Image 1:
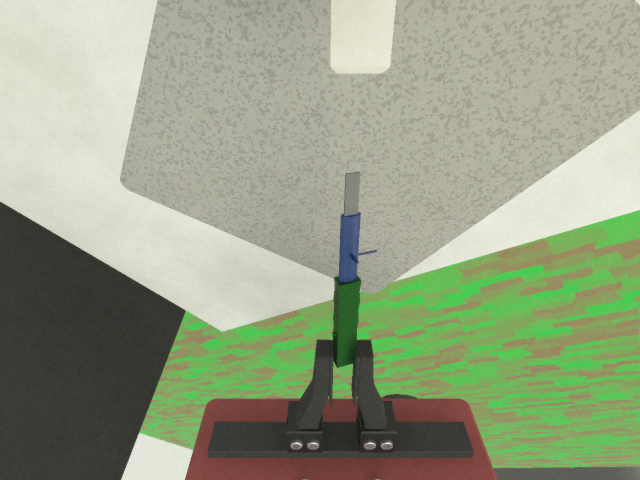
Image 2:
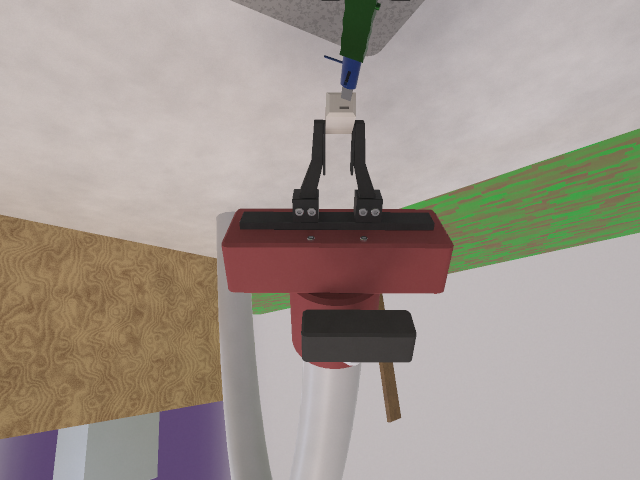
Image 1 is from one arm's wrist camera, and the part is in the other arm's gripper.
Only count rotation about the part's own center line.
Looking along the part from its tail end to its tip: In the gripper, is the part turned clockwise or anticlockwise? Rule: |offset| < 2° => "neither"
Clockwise
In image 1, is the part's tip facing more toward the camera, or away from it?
Toward
